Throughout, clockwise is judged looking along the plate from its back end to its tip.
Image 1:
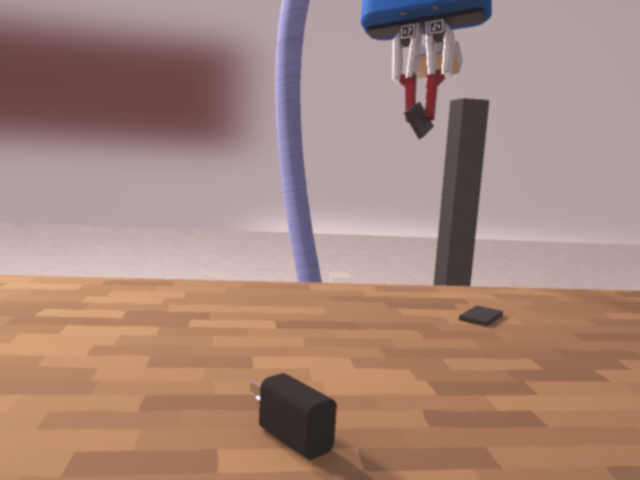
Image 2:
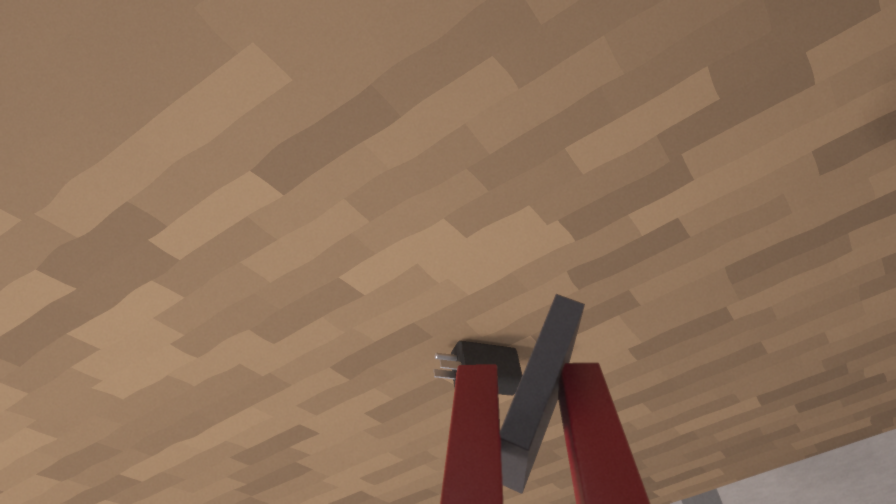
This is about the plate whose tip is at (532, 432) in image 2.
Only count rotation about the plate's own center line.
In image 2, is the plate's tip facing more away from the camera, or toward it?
Away

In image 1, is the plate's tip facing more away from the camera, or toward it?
Toward

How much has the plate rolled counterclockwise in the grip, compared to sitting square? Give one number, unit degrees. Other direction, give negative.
-24

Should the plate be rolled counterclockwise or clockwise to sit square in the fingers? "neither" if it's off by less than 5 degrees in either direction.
Counterclockwise
